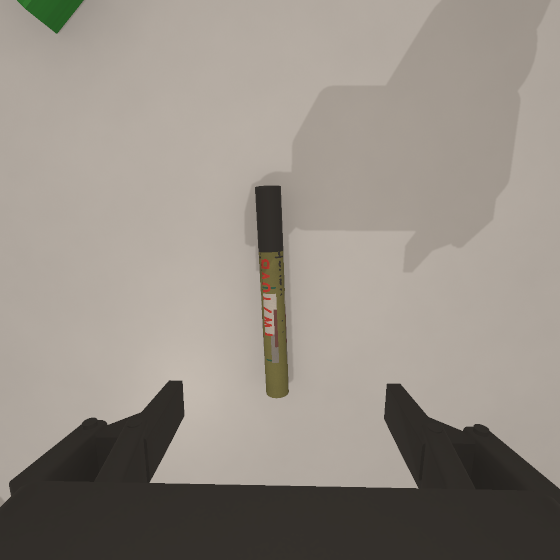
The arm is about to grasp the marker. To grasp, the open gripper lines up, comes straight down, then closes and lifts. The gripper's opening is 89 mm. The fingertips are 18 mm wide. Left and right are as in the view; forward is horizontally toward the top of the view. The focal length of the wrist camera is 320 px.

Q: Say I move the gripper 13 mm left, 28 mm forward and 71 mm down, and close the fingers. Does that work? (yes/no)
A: no

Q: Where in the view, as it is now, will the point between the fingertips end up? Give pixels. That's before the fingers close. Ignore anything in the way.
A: (264, 298)

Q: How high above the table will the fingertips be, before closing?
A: 15 mm
